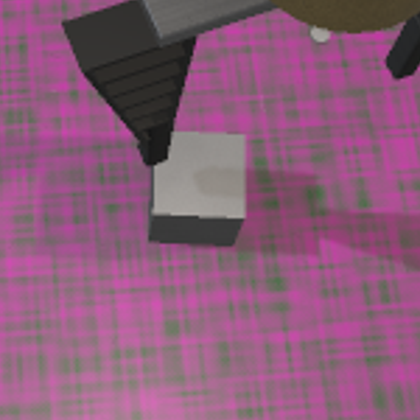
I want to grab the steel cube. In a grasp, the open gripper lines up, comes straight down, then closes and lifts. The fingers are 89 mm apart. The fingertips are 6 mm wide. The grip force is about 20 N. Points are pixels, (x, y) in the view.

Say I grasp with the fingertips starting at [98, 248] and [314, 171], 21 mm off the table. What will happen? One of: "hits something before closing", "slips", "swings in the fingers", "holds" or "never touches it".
holds
